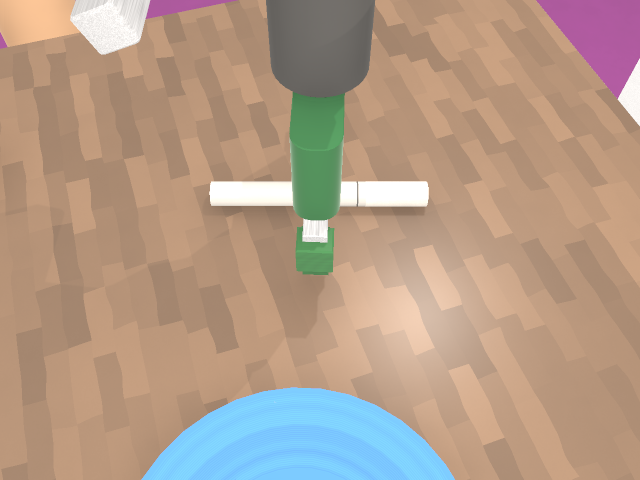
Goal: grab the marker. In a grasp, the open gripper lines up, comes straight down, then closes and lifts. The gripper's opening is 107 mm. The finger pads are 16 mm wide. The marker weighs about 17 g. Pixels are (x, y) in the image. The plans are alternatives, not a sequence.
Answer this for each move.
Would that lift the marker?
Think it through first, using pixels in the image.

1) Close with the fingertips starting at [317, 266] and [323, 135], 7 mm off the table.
Way in: clear.
The fingers overlap it by 9 mm from their tips.
Width at the pads: 15 mm
Once gripped, the pads press on it head-on.
Weight: about 17 g
Center of mass: [319, 193], 1 mm horizontally from the middle of where it's gripped
The pads can hold that.
Answer: Yes.

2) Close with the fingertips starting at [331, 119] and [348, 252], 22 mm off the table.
Way in: clear.
Between the pads: nothing. They close 5 mm short of it.
Answer: No.

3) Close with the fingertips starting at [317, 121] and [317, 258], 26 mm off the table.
Way in: clear.
Between the pads: nothing. They close 10 mm short of it.
Answer: No.
